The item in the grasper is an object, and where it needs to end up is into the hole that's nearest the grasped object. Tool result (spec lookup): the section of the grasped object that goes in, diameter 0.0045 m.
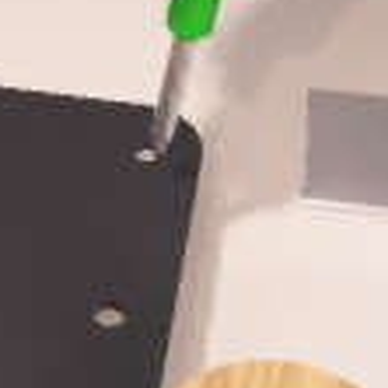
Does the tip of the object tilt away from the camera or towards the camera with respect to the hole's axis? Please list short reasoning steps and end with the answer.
Tip at x=155, y=158
30 mm back along its center line: x=187, y=29
If it were straight, that would be at x=161, y=36
The difference has a component of 10.4 px away from the camera
At about 3.37 px/mm, that's 10.4 / 3.37 = 3.1 mm
Its upper end leans asin(3.1 / 30) = 6° that way, so its tip points towards the camera
=> towards
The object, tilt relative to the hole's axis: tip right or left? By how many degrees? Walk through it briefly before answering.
Tip at x=155, y=158
30 mm back along its center line: x=187, y=29
If it were straight, that would be at x=161, y=36
The difference has a component of 26.8 px right
At about 5.58 px/mm, that's 26.8 / 5.58 = 4.8 mm
Its upper end leans asin(4.8 / 30) = 9° that way, so its tip points left
=> 9° left
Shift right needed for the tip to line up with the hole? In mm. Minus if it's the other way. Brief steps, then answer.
Tip at x=155, y=158, hole at x=147, y=151
Gap along the axis ≈ 7.1 mm
Pushed straight in, it lands at x=154, y=184
Its miss has a component of 8.5 px right
Scale that way ≈ 4.95 px/mm
Offset = 8.5 / 4.95 = 1.7 mm
=> -1.7
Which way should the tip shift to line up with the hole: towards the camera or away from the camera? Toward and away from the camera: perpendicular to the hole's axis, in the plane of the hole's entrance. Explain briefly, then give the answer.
Tip at x=155, y=158, hole at x=147, y=151
Gap along the axis ≈ 7.1 mm
Pushed straight in, it lands at x=154, y=184
Its miss has a component of 32.5 px towards the camera
Scale that way ≈ 3.41 px/mm
Offset = 32.5 / 3.41 = 9.5 mm
=> away
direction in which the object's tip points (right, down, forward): [-0.16, 0.80, 0.58]
